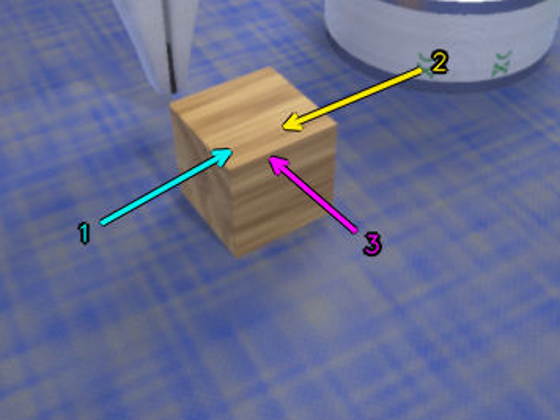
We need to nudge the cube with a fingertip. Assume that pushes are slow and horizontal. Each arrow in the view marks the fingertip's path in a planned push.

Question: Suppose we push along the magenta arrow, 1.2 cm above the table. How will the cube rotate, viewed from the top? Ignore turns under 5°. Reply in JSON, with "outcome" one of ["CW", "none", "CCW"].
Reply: {"outcome": "CCW"}
